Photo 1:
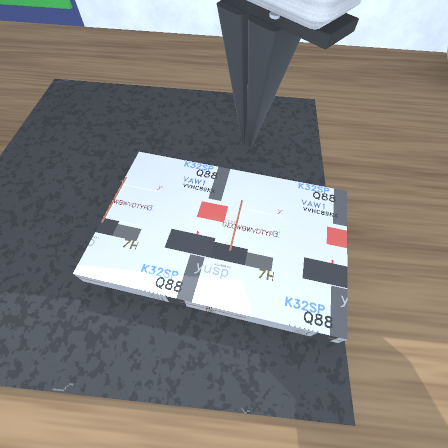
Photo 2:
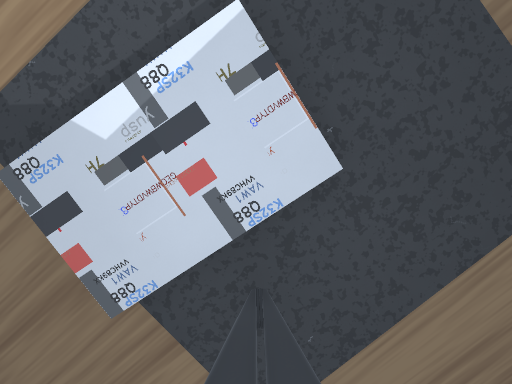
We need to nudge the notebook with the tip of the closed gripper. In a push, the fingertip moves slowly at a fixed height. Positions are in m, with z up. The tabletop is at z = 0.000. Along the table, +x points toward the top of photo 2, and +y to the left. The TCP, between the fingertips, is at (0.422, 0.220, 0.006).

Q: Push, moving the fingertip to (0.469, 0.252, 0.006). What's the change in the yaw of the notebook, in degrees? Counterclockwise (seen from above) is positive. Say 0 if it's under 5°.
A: 0

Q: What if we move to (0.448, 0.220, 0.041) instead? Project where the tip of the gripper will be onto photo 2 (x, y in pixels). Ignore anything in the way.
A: (260, 278)

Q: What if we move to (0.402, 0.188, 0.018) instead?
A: (317, 336)

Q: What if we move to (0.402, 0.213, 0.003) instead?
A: (270, 320)
